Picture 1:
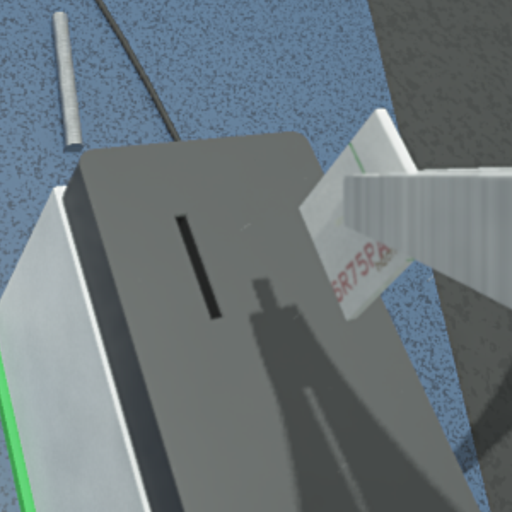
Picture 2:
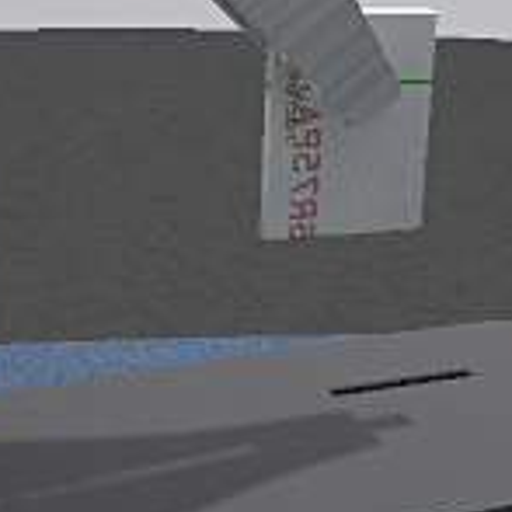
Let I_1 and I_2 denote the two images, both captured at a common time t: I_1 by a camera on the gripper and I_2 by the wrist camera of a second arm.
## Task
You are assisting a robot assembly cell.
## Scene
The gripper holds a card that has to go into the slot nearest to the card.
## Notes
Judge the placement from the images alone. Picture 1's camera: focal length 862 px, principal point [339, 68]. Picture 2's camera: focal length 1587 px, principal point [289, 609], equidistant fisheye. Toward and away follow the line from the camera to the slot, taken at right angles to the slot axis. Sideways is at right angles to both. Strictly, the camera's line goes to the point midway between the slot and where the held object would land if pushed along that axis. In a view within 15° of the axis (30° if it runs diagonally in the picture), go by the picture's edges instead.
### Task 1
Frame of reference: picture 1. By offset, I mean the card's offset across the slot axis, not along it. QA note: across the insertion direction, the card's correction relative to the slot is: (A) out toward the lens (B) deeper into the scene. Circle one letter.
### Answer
B
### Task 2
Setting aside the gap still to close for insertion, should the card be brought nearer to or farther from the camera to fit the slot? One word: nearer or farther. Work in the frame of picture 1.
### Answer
farther
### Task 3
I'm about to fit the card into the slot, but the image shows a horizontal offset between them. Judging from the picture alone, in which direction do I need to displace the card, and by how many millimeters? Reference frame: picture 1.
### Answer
Left, 19.2 mm.
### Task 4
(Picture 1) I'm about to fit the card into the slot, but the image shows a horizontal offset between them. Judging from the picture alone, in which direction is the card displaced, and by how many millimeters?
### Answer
Right, 19.2 mm.
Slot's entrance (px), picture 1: [198, 264]
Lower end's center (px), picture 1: [326, 261]
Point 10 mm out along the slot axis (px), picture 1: [216, 241]
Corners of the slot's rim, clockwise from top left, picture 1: [175, 216], [186, 214], [223, 316], [212, 318]
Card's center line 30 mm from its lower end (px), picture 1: [404, 172]
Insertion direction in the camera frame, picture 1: [-0.46, 0.62, 0.63]
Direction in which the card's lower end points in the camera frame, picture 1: [-0.45, 0.64, 0.63]
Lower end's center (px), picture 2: [341, 233]
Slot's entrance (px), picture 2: [403, 381]
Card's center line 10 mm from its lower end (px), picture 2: [345, 165]
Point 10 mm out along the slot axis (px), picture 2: [407, 322]
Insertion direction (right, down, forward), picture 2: [-0.03, 0.85, 0.53]
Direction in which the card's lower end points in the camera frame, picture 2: [-0.05, 0.86, 0.51]
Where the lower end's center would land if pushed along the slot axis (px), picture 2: [332, 420]
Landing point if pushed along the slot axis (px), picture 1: [263, 328]
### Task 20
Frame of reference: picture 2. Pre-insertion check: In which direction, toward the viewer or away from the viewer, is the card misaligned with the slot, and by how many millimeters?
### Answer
Toward the viewer, 16.1 mm
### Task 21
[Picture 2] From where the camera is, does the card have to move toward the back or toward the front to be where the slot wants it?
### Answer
back
